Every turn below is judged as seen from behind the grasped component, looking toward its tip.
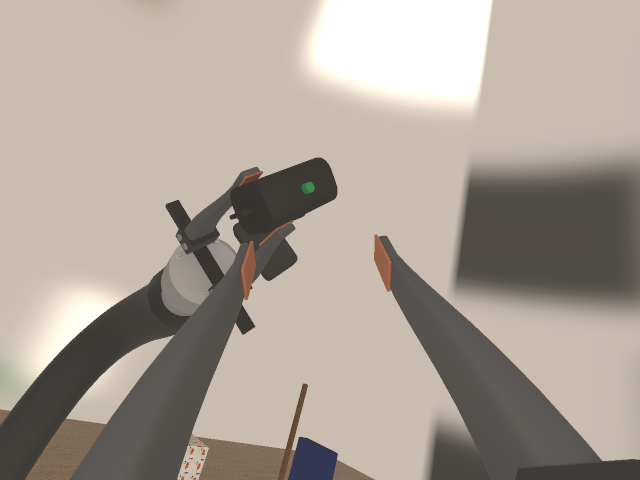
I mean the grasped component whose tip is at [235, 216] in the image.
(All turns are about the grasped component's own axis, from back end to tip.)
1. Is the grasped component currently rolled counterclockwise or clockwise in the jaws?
counterclockwise

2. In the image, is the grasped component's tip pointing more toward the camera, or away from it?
toward

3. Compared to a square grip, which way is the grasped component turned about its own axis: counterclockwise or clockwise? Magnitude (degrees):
counterclockwise, 18 deg
